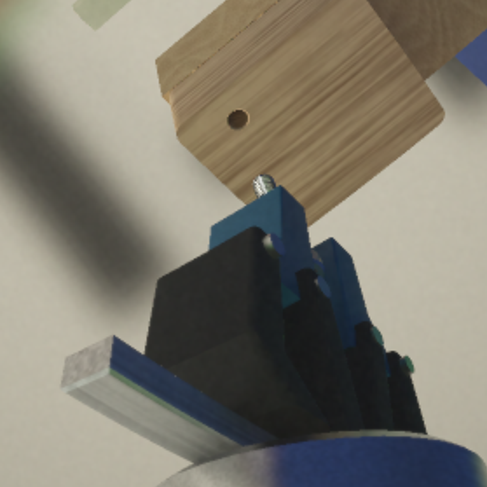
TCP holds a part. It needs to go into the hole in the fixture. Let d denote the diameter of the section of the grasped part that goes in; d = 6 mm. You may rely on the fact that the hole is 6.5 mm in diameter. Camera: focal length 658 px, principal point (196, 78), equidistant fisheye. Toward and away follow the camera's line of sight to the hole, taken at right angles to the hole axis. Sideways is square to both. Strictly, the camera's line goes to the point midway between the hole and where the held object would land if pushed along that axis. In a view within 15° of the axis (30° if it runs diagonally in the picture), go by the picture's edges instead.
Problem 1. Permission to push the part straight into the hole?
Yes. It's lined up and straight, so slide it straight in.
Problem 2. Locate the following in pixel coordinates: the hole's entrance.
(238, 119)
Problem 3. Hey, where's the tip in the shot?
(263, 182)
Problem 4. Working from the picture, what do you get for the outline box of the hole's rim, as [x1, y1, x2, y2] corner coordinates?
[227, 110, 248, 128]
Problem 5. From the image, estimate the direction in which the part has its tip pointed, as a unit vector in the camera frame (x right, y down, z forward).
[-0.13, -0.40, 0.91]
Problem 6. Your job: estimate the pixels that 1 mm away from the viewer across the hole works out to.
2.8
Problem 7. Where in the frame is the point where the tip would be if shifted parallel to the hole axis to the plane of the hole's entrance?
(238, 119)
